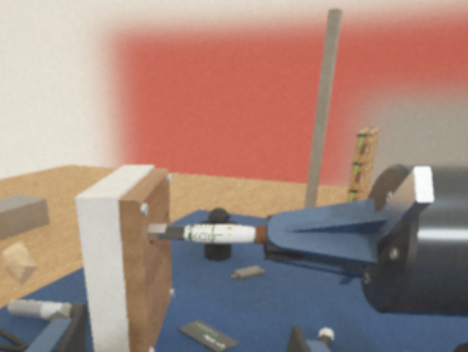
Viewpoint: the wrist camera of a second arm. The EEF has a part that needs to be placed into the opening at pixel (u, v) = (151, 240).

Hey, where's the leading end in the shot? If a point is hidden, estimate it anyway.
(148, 232)
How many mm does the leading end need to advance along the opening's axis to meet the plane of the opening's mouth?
0.1 mm
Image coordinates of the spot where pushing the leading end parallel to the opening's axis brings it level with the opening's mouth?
(148, 232)
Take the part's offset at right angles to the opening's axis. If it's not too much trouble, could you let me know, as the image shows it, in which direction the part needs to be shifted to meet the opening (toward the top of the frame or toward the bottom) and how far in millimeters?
Toward the bottom of the frame, 4.6 mm
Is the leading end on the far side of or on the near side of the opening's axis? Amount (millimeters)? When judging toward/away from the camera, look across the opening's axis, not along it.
Unclear from this view: somewhere between 22.0 mm to the near side and 4.0 mm to the near side. A closer look or another angle would help.
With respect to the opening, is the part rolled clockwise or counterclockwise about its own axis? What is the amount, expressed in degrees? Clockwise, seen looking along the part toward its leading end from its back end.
Can't tell exactly from this view: probably between 14° clockwise and 36° counterclockwise. I'd look again from closer, or from another side.
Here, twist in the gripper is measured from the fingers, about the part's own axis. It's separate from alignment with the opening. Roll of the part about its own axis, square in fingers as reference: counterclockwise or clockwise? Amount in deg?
Unclear from this view: probably between 48° clockwise and 3° counterclockwise. A closer look or another angle would help.
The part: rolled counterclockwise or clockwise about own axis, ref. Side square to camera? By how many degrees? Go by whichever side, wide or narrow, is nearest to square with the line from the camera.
Hard to tell from this view: somewhere between 15° counterclockwise and 65° counterclockwise. A closer look or another angle would help.
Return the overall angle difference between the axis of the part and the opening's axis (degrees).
0°
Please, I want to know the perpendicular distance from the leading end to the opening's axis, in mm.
9.8 mm
